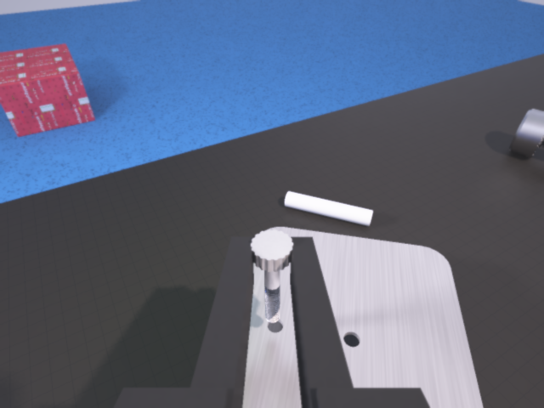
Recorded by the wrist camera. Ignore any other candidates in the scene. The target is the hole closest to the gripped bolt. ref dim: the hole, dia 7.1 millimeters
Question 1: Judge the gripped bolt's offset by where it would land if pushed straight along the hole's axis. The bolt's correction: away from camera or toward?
Away from the camera.
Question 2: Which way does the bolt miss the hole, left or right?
left
